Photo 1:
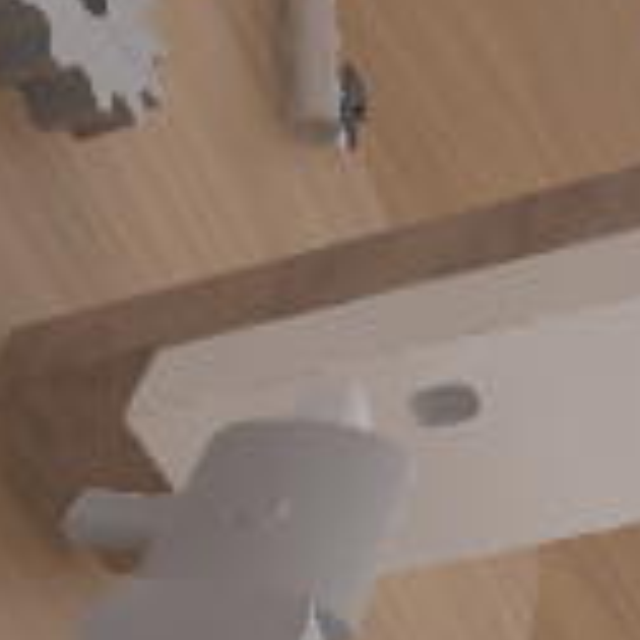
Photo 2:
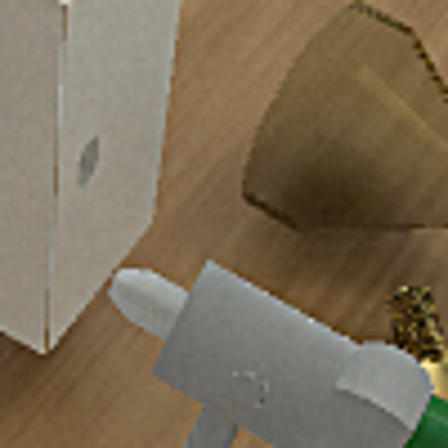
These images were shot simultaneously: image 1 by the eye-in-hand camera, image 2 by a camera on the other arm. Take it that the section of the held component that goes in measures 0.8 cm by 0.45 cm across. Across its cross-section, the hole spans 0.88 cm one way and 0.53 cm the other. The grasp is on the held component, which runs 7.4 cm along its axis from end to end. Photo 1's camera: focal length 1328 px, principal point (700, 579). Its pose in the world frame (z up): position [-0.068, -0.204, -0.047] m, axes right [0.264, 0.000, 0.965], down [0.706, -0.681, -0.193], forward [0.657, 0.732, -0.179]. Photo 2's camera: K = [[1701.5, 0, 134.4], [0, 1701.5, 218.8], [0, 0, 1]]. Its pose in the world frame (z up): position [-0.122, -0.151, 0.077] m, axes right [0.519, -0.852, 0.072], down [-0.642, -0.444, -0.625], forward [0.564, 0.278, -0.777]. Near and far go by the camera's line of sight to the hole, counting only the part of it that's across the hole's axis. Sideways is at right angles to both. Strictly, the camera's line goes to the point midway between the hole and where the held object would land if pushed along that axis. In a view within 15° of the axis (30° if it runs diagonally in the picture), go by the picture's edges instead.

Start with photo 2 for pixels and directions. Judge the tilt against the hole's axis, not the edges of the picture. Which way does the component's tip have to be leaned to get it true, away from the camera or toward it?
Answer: Away
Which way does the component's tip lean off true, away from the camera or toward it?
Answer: Toward
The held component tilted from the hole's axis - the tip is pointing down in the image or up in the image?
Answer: up
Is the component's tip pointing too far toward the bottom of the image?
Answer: No
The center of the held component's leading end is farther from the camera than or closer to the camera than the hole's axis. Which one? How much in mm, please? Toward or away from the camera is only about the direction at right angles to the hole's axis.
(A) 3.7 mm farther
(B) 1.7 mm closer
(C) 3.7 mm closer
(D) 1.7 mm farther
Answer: C
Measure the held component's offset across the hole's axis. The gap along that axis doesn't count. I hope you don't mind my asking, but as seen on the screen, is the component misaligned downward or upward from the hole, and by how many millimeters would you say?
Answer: Downward, 12.4 mm
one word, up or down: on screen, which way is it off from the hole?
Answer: down
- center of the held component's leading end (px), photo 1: (343, 389)
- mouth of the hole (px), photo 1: (443, 405)
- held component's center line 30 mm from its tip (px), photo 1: (243, 606)
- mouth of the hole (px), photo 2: (88, 162)
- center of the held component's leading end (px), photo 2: (114, 281)
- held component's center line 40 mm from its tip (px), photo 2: (380, 434)
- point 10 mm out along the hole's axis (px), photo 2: (150, 195)
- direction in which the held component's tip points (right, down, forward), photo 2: [-0.86, -0.49, 0.15]
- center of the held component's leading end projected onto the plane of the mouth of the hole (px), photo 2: (37, 240)
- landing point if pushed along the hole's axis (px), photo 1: (364, 325)
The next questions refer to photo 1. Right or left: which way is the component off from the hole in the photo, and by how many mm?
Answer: Left, 10.7 mm
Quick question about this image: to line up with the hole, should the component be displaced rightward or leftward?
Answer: It should be displaced rightward.
